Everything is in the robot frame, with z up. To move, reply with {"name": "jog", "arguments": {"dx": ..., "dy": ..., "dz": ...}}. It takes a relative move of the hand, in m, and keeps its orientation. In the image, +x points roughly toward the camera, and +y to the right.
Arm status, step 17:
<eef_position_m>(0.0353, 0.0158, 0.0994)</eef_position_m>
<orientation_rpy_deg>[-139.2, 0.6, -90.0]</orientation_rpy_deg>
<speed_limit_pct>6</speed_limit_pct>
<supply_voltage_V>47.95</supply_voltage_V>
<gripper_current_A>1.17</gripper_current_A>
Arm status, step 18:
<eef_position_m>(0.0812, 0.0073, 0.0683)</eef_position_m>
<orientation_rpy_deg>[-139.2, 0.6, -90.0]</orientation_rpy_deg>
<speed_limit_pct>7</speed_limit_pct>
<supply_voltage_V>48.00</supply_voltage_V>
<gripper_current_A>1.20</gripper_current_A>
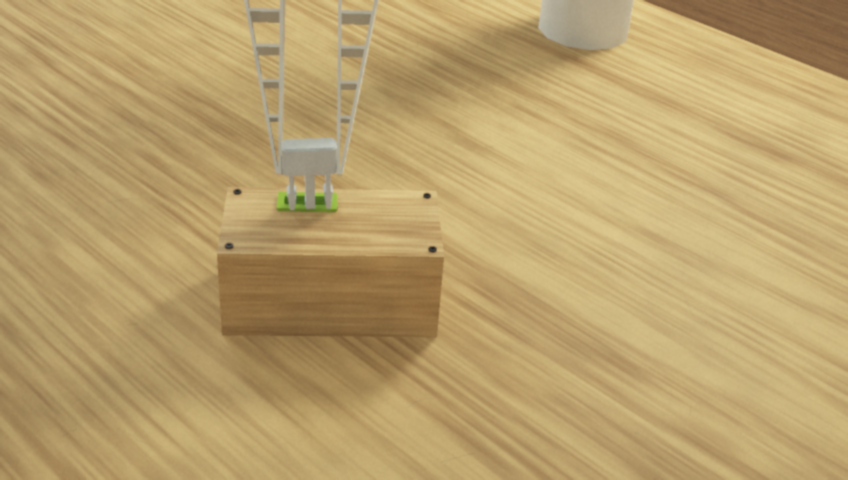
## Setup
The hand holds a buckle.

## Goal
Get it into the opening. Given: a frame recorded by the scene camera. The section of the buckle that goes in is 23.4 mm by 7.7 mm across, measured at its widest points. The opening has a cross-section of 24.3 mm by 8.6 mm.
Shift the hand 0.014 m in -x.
{"name": "jog", "arguments": {"dx": -0.0140, "dy": 0.0000, "dz": 0.0000}}

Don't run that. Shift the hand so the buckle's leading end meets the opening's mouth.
{"name": "jog", "arguments": {"dx": -0.0050, "dy": -0.0015, "dz": -0.0005}}
